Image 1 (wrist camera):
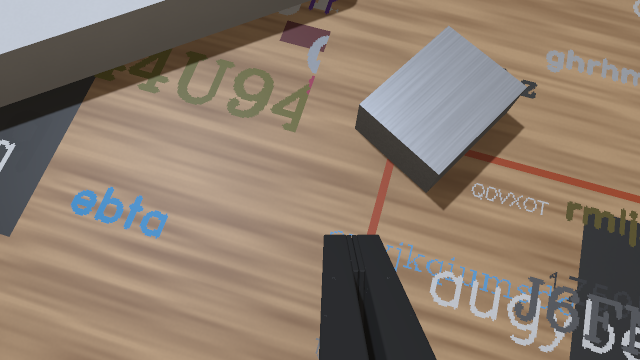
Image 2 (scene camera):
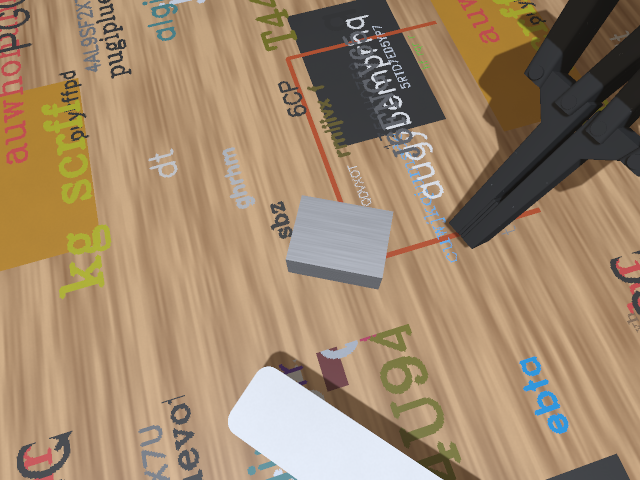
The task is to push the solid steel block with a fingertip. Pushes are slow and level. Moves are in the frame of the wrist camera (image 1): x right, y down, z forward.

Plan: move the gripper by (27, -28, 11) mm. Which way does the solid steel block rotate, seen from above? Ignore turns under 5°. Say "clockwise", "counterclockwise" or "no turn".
counterclockwise
